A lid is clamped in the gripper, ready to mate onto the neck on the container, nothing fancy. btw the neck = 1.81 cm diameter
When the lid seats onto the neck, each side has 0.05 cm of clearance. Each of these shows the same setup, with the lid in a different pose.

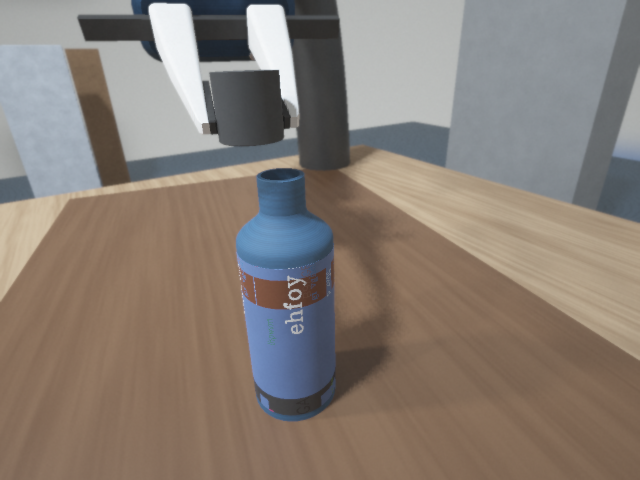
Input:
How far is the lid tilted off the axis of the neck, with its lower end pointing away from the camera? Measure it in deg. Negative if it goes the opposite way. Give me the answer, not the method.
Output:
-1
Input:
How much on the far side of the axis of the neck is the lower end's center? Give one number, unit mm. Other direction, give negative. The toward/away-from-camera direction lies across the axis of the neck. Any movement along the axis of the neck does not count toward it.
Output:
-1.7
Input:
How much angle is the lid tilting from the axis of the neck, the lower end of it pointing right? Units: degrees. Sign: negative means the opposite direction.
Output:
1
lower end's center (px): (252, 139)
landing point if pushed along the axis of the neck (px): (256, 177)

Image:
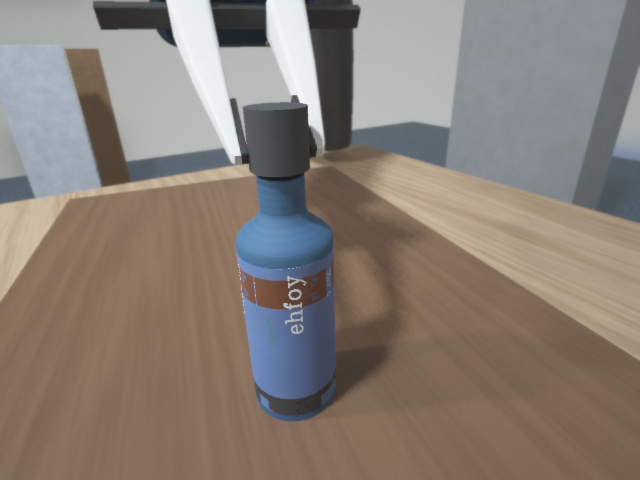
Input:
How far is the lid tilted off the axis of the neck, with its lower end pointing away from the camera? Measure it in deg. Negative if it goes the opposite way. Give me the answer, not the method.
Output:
0
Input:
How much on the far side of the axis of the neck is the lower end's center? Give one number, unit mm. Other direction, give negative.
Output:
0.0
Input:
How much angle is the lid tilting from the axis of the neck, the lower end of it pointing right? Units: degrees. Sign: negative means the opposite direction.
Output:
0
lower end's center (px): (280, 168)
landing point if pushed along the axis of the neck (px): (280, 174)

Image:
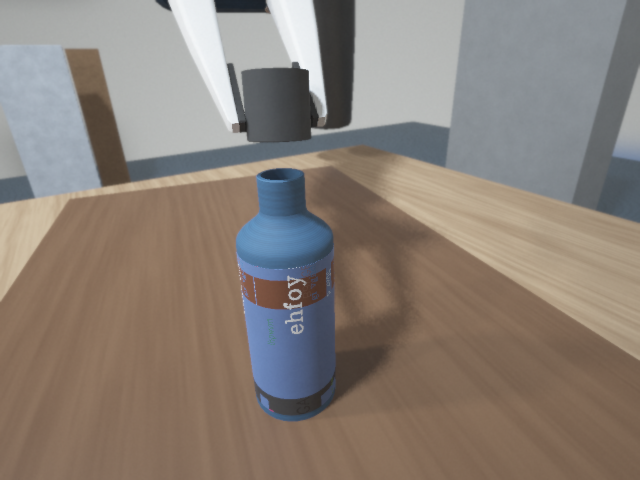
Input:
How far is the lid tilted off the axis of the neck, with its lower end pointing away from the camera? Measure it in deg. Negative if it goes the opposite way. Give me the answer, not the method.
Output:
-8
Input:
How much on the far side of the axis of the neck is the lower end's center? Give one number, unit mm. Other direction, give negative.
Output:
-2.8
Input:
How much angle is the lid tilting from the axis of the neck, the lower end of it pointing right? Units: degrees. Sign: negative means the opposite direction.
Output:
0
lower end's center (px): (279, 139)
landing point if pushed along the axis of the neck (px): (282, 176)

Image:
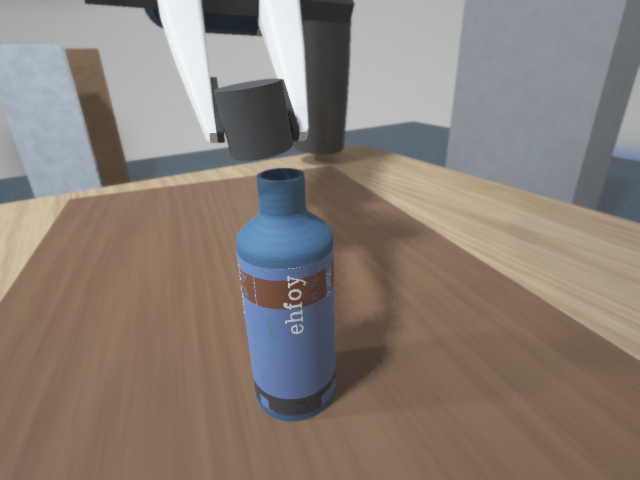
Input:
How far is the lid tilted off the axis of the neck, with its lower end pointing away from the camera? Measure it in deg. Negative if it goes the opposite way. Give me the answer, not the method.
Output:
2
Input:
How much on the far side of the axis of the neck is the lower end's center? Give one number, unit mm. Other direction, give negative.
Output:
-0.9
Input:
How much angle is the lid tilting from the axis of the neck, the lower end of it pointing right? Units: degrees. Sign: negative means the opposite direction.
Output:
7
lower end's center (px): (262, 150)
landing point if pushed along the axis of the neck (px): (264, 175)

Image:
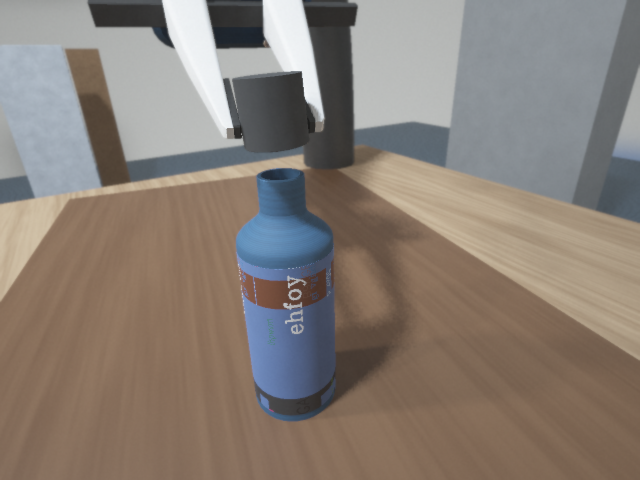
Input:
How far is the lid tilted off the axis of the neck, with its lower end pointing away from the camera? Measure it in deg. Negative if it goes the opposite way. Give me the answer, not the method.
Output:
1
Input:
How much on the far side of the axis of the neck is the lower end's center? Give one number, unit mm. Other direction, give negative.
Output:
-5.5
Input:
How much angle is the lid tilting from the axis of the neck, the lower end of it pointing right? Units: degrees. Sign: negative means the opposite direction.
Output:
4
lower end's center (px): (277, 144)
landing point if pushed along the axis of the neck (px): (279, 178)

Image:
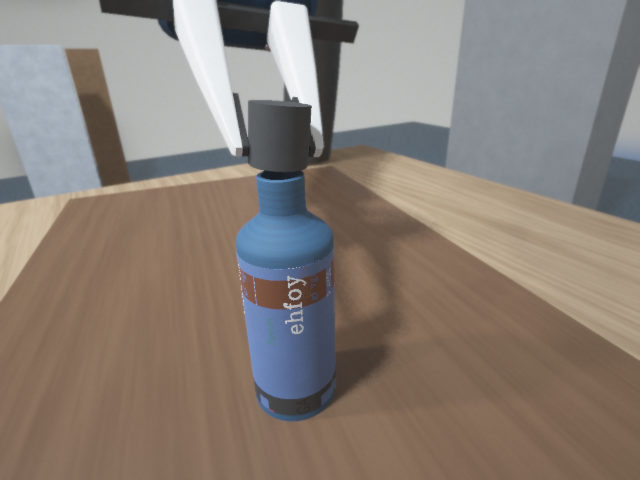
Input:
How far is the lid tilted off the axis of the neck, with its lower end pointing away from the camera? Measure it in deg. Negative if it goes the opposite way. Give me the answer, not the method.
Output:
-2
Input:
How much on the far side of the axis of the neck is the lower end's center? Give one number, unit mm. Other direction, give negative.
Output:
3.6
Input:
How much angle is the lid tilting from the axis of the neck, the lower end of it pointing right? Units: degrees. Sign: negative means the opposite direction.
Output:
-6
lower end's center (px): (278, 164)
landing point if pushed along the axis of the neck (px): (278, 171)
